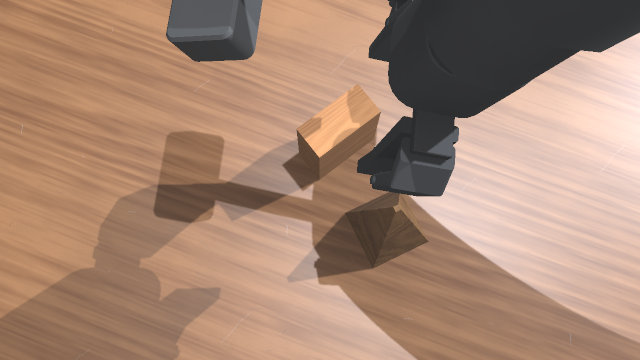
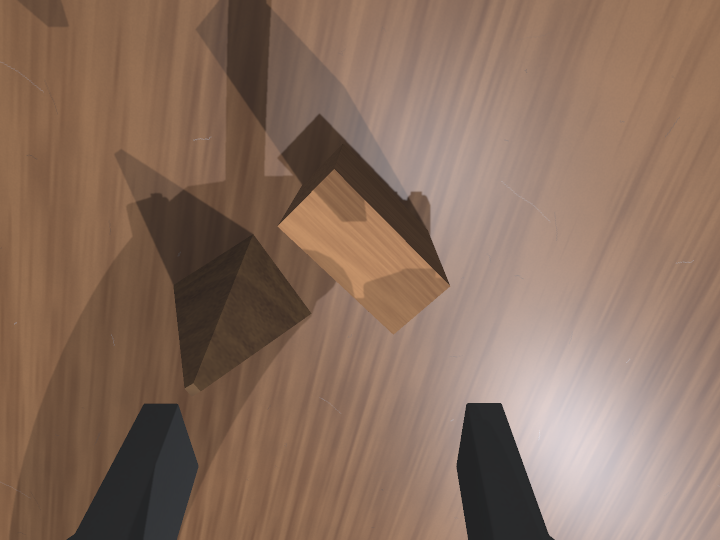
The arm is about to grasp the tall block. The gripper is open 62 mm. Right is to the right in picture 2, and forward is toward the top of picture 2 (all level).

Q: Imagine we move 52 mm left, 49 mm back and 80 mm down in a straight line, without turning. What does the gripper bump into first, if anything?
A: Nothing
